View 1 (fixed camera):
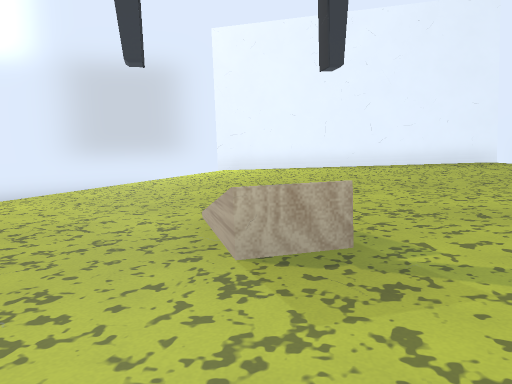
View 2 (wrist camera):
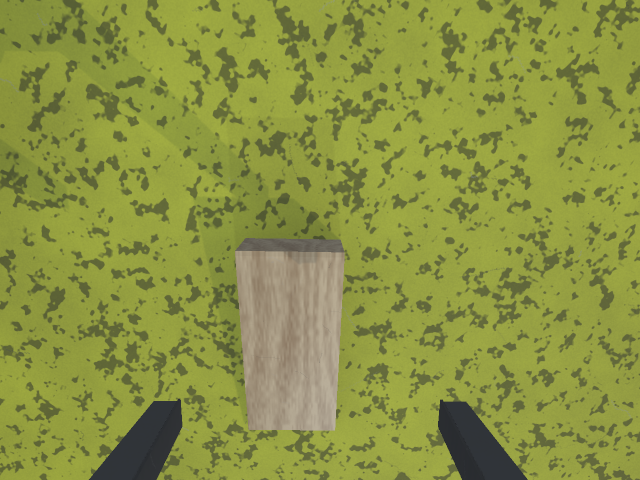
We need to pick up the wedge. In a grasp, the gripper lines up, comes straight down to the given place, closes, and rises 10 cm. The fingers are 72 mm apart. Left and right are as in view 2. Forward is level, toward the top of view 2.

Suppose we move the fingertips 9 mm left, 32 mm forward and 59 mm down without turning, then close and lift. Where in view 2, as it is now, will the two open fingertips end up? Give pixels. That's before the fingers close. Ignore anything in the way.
(201, 249) and (376, 251)

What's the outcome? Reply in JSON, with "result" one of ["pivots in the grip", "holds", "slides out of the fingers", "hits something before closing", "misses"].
{"result": "holds"}

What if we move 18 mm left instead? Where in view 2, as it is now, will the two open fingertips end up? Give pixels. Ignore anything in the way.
(116, 413) and (374, 413)
